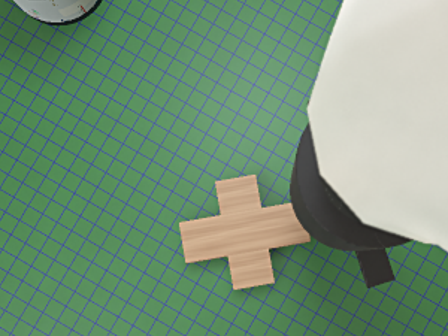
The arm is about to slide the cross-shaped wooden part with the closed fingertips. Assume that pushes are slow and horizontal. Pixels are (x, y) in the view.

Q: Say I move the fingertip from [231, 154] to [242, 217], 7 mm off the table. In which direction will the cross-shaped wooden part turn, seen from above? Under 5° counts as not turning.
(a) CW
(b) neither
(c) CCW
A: b
